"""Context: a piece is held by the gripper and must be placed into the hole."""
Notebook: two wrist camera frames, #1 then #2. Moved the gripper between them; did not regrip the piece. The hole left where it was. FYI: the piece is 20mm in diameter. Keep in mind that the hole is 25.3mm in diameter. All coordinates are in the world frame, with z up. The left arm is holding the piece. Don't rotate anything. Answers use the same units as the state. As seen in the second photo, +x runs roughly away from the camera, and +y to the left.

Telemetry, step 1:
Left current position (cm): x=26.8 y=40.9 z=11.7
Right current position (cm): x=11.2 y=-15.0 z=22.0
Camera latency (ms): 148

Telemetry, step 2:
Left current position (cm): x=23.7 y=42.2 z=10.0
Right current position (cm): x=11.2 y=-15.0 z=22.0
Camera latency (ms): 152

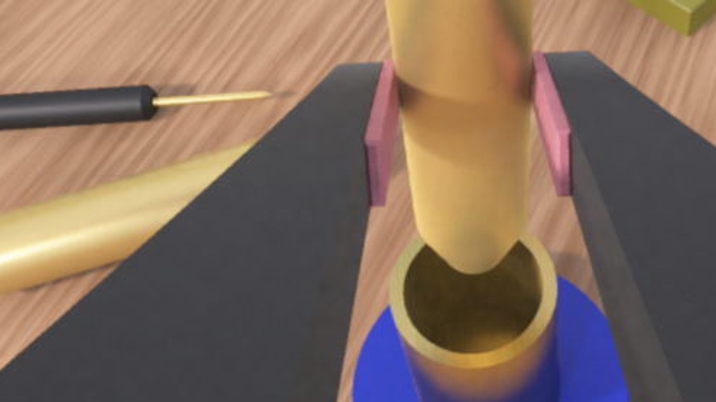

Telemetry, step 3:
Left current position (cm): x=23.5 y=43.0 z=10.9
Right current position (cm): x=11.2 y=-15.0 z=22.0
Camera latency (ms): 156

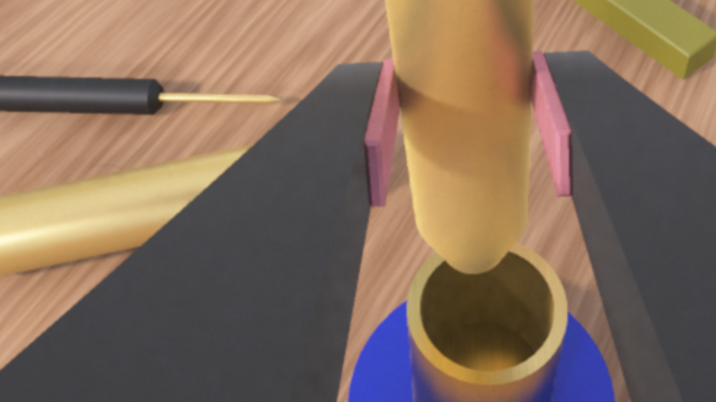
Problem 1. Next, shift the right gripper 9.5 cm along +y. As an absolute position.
x=11.2 y=-5.5 z=22.0
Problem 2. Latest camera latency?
156 ms
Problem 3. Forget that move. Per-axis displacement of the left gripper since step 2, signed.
x=-0.2 y=0.8 z=0.9
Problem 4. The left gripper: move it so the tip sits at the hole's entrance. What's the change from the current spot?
x=-0.7 y=-0.3 z=-1.0
